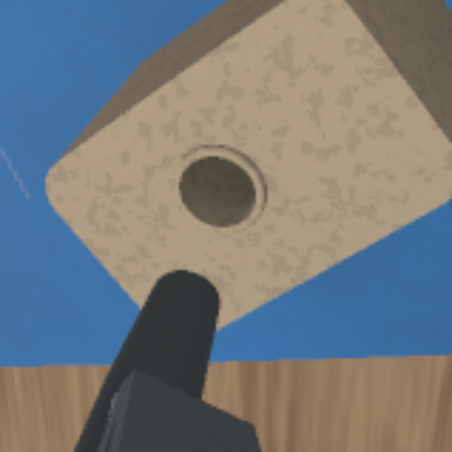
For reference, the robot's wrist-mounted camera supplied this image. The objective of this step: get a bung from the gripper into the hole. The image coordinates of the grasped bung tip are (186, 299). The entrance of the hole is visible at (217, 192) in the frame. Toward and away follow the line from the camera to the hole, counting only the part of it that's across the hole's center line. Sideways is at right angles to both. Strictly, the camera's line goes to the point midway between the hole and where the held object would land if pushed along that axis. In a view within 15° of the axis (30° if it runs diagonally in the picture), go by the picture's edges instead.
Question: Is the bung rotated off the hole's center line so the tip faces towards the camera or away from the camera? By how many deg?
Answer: 0°
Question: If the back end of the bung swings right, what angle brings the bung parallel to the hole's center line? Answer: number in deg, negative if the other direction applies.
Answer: -5
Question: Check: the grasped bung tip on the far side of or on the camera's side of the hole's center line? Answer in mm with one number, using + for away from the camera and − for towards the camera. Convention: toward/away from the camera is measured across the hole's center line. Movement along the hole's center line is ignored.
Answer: +0.7
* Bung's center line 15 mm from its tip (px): (164, 361)
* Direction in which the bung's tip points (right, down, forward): [0.14, -0.56, 0.82]
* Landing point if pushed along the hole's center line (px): (234, 205)
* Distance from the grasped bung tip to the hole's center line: 3.7 mm
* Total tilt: 5°
